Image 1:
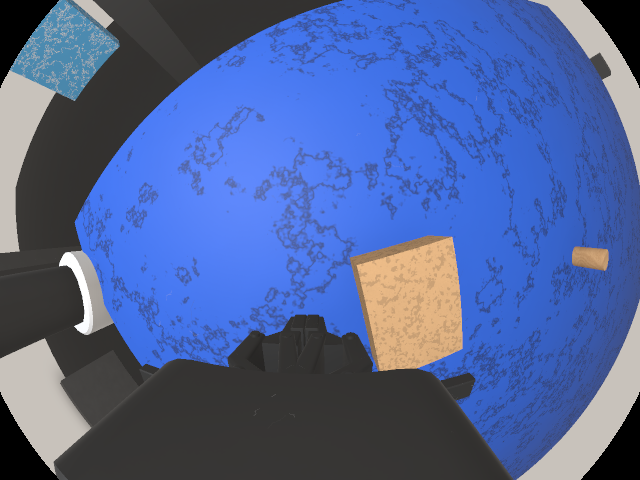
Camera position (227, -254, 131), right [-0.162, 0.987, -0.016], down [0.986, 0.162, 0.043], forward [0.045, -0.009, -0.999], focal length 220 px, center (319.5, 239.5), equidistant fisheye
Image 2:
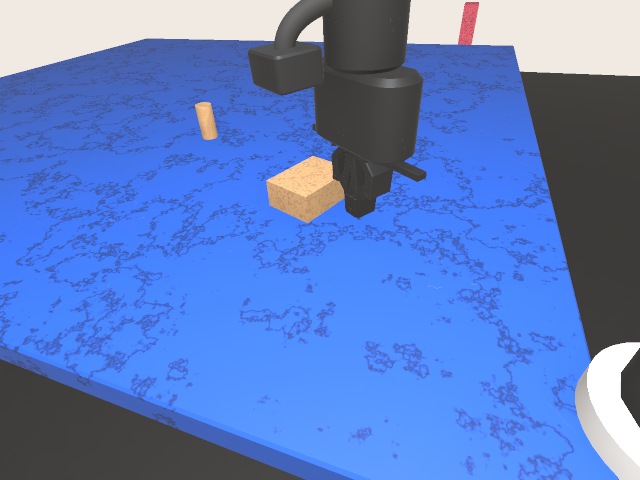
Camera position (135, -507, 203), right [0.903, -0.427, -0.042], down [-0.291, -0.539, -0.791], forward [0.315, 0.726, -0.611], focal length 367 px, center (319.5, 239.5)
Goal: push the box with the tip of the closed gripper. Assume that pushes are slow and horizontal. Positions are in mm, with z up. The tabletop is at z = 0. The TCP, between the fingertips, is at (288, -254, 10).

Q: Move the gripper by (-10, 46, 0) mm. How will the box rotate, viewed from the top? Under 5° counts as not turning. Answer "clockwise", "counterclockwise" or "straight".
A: counterclockwise

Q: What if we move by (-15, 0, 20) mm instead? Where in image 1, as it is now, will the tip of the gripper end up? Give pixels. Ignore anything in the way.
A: (310, 323)
